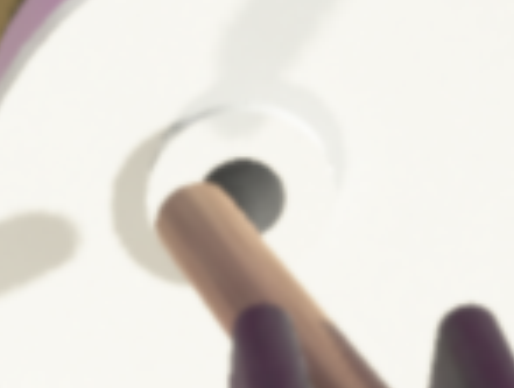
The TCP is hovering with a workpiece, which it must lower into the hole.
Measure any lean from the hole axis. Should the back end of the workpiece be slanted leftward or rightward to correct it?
It should be slanted leftward.
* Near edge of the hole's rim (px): x=236, y=158
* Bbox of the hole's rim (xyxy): [195, 157, 286, 240]
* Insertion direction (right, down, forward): [0.05, -0.47, 0.88]
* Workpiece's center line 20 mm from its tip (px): x=264, y=311
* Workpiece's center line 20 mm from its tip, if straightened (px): x=199, y=316
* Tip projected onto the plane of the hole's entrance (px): x=187, y=188
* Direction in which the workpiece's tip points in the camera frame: [-0.21, -0.45, 0.87]
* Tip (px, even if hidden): x=189, y=215
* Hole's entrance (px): x=241, y=199

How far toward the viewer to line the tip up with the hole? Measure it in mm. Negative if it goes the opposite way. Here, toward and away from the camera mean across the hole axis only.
-1.9
